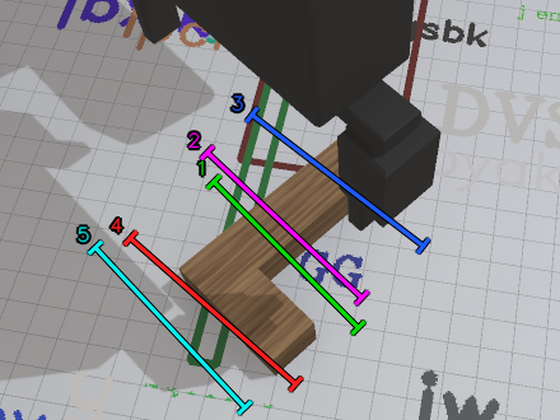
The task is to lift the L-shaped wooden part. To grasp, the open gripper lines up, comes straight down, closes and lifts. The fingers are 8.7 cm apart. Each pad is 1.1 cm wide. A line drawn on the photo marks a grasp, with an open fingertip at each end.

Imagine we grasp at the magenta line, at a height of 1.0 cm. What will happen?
It's held firmly, and lifts cleanly.
